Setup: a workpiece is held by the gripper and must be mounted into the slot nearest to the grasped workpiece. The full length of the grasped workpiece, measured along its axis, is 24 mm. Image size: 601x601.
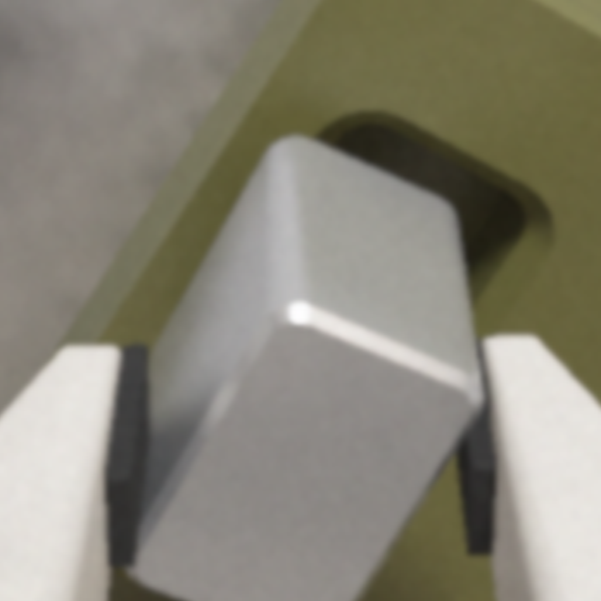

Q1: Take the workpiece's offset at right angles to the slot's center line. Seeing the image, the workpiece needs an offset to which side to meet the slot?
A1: The right
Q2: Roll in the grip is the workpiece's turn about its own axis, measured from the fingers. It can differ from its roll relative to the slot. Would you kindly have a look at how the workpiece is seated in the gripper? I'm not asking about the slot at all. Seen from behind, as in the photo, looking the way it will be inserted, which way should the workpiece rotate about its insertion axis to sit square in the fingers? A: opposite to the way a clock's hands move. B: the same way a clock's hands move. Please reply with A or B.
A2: A
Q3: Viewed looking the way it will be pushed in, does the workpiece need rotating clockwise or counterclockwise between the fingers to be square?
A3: counterclockwise
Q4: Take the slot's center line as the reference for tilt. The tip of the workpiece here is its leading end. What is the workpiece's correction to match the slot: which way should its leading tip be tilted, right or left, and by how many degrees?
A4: Right, 2 degrees
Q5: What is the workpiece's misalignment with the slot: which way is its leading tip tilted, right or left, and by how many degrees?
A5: Left, 2 degrees
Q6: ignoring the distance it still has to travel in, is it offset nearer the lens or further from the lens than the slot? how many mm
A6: nearer the lens, 2.2 mm
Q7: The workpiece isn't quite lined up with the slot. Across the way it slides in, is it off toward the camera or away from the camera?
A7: toward
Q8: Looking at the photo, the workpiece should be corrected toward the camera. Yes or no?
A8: No
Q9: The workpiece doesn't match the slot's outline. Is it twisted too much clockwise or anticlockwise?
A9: anticlockwise
